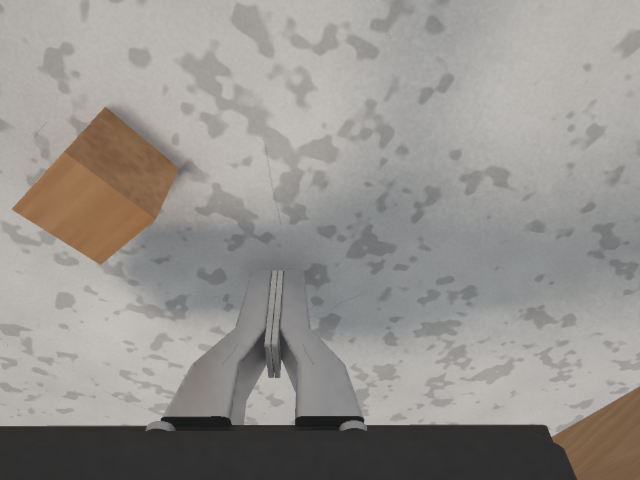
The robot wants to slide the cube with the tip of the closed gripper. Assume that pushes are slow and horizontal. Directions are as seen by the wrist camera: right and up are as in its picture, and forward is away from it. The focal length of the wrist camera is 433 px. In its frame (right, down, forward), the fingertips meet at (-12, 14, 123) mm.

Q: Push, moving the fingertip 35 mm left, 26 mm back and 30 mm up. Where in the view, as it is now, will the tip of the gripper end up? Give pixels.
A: (113, 164)

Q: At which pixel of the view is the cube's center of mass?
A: (102, 187)

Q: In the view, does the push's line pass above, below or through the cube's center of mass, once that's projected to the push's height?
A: Above it

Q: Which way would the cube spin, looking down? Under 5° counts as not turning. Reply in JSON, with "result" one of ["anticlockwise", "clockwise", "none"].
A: {"result": "anticlockwise"}
